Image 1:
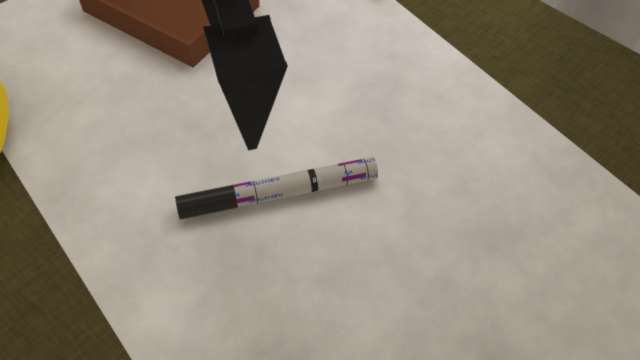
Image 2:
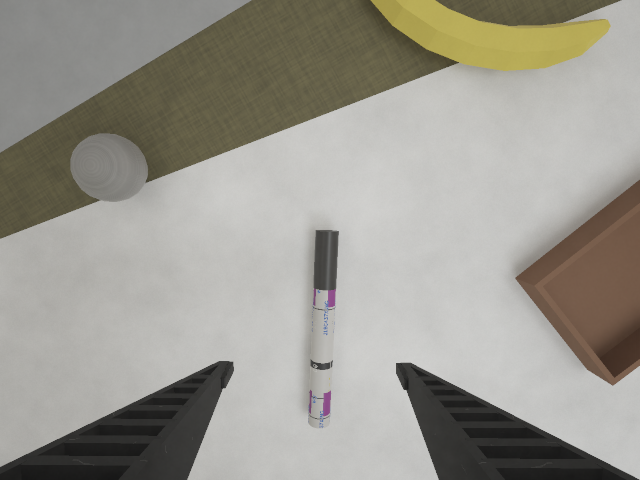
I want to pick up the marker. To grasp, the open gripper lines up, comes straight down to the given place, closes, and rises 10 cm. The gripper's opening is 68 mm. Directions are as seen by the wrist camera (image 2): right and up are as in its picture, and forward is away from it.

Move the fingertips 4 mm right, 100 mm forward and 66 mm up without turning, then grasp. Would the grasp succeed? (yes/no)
no

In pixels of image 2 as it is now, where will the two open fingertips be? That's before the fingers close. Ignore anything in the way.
(274, 221) and (372, 222)

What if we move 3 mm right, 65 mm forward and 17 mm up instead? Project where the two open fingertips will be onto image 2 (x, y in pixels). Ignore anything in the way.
(264, 300) and (378, 301)

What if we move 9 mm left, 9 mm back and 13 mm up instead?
(204, 341) and (377, 342)

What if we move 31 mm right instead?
(307, 365) and (469, 366)

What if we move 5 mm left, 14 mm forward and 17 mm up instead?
(230, 319) and (379, 321)
